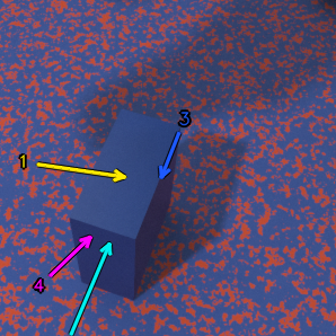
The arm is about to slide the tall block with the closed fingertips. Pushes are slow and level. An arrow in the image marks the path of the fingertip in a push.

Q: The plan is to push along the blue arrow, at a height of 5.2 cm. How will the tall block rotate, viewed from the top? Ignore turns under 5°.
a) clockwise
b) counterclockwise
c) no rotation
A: a

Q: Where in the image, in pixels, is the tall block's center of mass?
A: (127, 209)

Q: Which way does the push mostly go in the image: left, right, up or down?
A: down

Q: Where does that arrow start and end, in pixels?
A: From (178, 133) to (161, 176)
